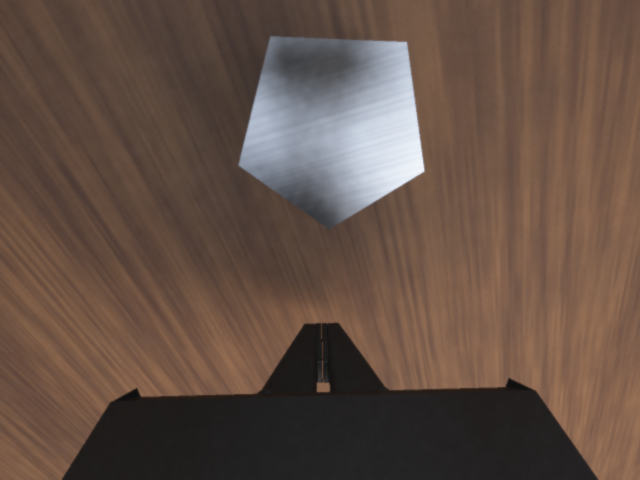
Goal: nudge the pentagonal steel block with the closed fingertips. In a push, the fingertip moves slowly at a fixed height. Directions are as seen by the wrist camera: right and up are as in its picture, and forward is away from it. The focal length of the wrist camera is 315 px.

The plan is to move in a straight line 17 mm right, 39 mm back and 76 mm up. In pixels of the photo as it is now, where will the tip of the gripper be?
(374, 139)

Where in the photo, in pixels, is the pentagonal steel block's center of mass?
(330, 127)

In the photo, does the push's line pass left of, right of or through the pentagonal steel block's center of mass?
Right of it

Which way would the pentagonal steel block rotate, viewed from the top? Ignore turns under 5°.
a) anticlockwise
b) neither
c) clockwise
a
